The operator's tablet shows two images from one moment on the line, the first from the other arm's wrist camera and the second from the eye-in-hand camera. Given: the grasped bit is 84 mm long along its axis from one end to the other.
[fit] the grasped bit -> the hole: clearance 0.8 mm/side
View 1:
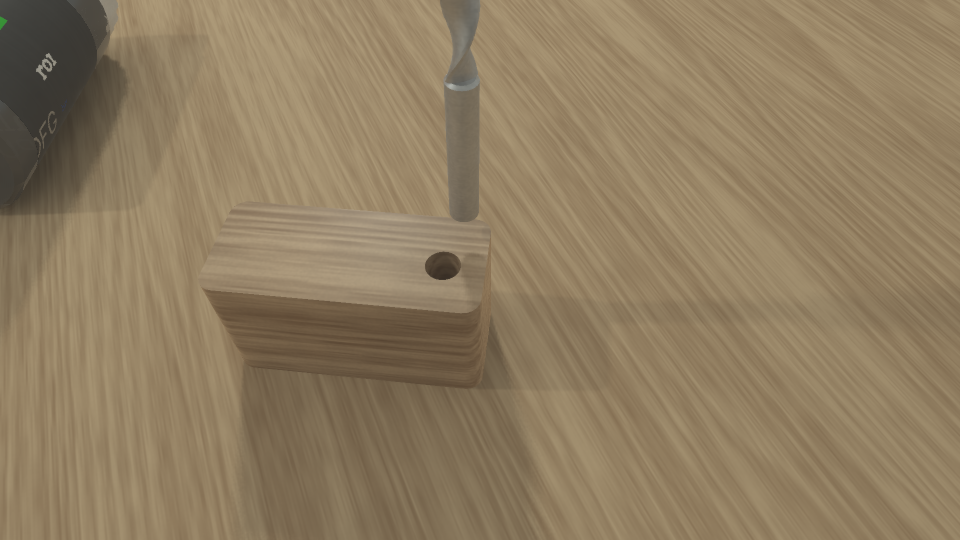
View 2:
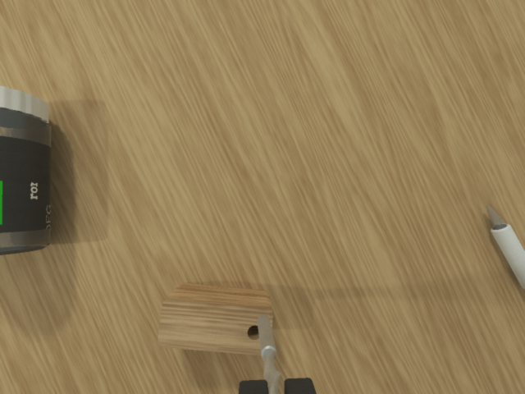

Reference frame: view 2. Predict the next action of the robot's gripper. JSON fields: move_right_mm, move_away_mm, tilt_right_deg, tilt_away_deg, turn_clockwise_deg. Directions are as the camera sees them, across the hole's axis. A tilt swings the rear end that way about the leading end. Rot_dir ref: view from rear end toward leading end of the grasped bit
{"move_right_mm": -5.6, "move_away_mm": 9.7, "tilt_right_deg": -1, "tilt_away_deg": 0, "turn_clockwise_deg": 0}
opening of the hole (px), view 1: [442, 265]
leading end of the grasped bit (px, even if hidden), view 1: [464, 213]
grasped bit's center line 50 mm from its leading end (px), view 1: [460, 16]
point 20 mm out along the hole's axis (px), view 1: [437, 206]
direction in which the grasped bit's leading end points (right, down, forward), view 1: [-0.01, 0.62, 0.79]
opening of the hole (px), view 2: [254, 332]
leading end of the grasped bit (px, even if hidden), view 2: [263, 319]
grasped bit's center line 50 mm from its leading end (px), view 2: [271, 371]
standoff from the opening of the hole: 7.0 mm
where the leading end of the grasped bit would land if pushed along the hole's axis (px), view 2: [262, 315]
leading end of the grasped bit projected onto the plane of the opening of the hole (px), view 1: [465, 233]
